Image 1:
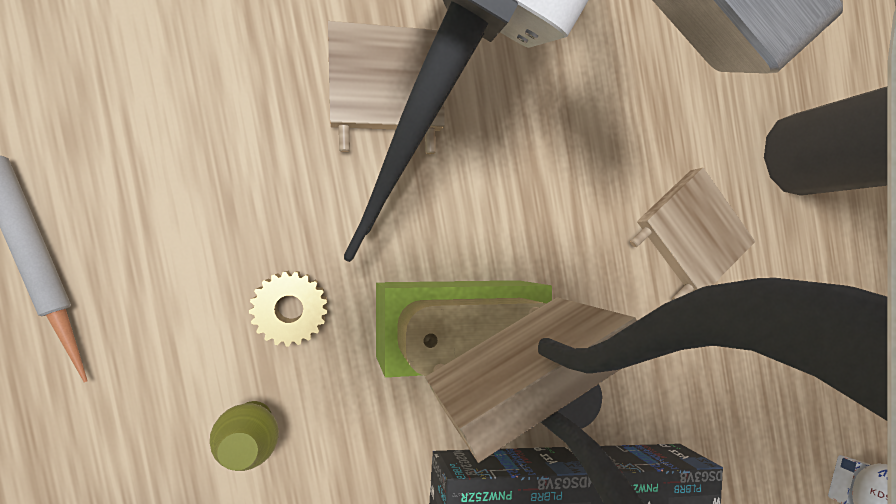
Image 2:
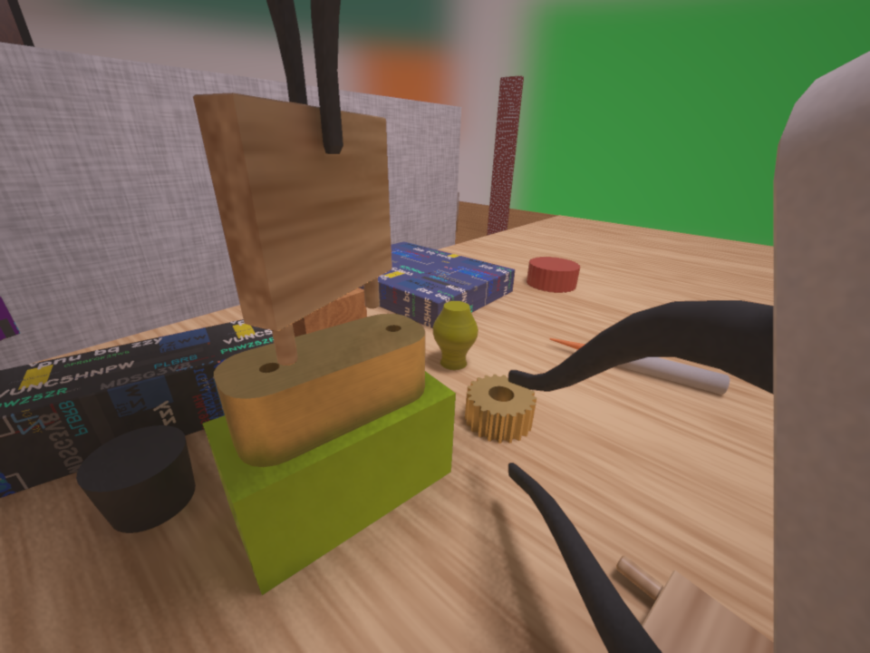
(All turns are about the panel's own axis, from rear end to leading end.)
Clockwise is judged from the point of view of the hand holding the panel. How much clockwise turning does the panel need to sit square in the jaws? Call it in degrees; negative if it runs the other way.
+28
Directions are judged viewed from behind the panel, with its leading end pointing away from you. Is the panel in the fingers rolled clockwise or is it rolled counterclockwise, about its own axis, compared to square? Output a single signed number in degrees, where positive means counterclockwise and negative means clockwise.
+28
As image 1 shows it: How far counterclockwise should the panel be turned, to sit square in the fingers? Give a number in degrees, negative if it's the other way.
-28
